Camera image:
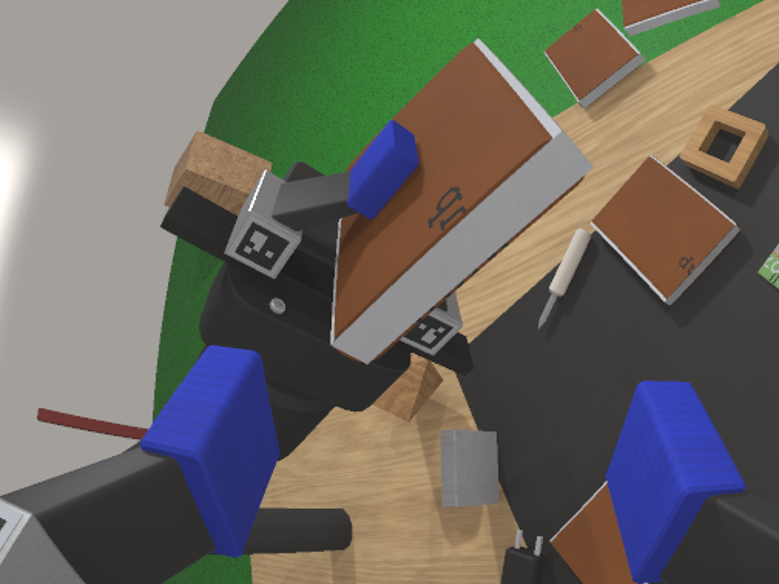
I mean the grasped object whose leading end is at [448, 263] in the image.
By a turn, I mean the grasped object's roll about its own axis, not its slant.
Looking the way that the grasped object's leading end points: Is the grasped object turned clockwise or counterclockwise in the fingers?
counterclockwise

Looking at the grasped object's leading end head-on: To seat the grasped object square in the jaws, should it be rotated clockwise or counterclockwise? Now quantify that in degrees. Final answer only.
5° counterclockwise

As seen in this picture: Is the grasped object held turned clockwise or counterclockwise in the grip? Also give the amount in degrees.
5° clockwise

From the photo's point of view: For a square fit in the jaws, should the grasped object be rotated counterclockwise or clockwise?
counterclockwise
